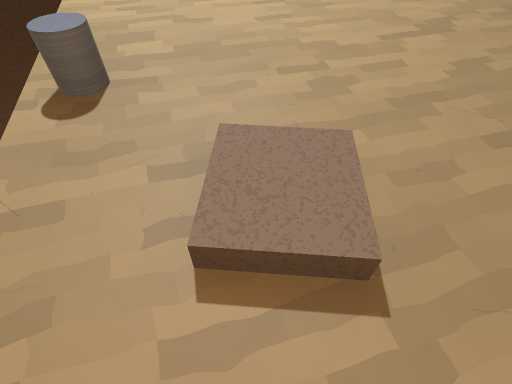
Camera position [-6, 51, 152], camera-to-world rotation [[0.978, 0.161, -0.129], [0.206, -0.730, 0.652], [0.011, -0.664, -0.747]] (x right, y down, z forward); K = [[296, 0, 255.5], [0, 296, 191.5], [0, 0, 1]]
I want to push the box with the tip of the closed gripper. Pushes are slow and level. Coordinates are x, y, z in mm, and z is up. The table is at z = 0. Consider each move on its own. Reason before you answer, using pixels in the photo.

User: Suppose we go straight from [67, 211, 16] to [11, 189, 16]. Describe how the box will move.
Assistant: Center of mass: [282, 190]
Path: [411, 170] to [324, 180]
Looking along the push, its line passes 1 mm right of the center of mass.
That leaves almost no lever to turn it.
Answer: It slides along with almost no turn.

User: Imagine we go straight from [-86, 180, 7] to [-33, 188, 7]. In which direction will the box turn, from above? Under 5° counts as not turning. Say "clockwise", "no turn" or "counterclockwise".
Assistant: Center of mass: [282, 190]
Path: [178, 176] to [256, 181]
Looking along the push, its line passes 12 mm left of the center of mass.
Pushing on the left turns it clockwise.
Answer: clockwise

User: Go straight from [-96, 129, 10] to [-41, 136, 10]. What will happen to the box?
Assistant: Center of mass: [282, 190]
Path: [126, 232] to [223, 239]
Looking along the push, its line passes 38 mm right of the center of mass.
Pushing on the right turns it counterclockwise.
Answer: It slides, and turns counterclockwise by about 10° (seen from above).

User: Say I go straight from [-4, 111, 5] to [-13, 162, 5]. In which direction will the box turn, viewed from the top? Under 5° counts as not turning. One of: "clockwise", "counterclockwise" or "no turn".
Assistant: Center of mass: [282, 190]
Path: [281, 301] to [280, 217]
Looking along the push, its line passes 1 mm left of the center of mass.
That leaves almost no lever to turn it.
Answer: no turn

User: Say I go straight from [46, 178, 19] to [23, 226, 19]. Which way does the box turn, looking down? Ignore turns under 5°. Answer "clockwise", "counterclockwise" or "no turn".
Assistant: Center of mass: [282, 190]
Path: [383, 199] to [344, 142]
Looking along the push, its line passes 54 mm right of the center of mass.
Pushing on the right turns it counterclockwise.
Answer: counterclockwise

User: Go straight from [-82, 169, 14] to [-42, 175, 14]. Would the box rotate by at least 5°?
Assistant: Center of mass: [282, 190]
Path: [175, 181] to [239, 184]
The line of the push goes through the center of mass.
That leaves almost no lever to turn it.
Answer: No

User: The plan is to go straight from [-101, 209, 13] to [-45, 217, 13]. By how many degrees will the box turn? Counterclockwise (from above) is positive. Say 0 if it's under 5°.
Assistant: Center of mass: [282, 190]
Path: [173, 140] to [249, 144]
Looking along the push, its line passes 42 mm left of the center of mass.
Pushing on the left turns it clockwise.
Answer: -15
